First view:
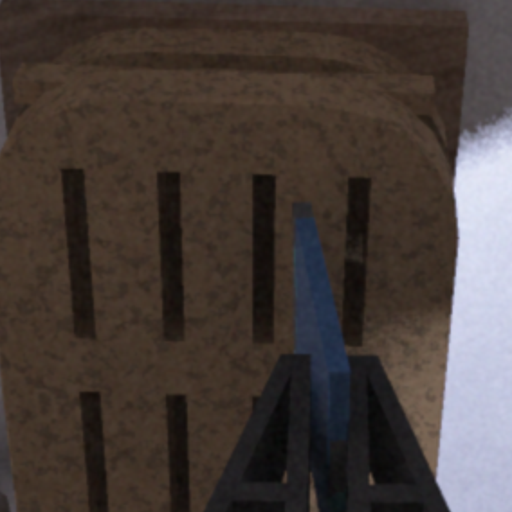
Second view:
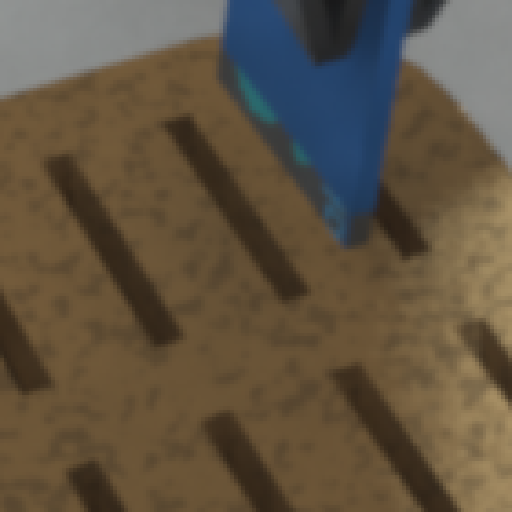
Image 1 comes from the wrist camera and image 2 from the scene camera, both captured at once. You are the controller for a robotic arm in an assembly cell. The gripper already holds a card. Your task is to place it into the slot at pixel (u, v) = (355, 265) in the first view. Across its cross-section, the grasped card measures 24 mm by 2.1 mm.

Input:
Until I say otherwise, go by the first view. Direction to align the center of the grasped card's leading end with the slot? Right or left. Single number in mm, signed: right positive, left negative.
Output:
6.5

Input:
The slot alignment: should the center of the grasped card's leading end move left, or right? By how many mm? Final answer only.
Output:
6.5 mm right

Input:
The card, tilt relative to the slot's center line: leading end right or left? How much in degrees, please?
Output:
8 degrees left

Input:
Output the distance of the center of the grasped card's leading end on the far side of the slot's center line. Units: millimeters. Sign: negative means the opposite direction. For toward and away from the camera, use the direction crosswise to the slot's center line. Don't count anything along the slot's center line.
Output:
0.7

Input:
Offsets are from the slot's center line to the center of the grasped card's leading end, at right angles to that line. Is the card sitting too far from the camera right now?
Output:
Yes
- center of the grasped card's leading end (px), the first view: (301, 287)
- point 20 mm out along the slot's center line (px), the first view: (357, 366)
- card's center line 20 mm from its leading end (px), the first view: (322, 393)
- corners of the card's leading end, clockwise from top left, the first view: (292, 201), (310, 200), (310, 367), (293, 368)
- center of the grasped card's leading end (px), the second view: (289, 160)
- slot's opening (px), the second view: (352, 165)
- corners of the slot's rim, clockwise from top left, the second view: (277, 85), (304, 76), (433, 250), (404, 260)
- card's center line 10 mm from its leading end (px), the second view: (304, 66)
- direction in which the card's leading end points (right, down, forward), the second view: [-0.17, 0.82, 0.55]
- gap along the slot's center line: 3.9 mm
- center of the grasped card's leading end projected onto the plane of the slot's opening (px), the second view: (289, 194)
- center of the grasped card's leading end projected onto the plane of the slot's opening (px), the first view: (302, 269)

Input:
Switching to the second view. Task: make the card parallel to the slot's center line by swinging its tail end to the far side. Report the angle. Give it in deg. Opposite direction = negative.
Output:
-4

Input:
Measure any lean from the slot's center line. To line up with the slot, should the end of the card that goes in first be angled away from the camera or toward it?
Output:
away
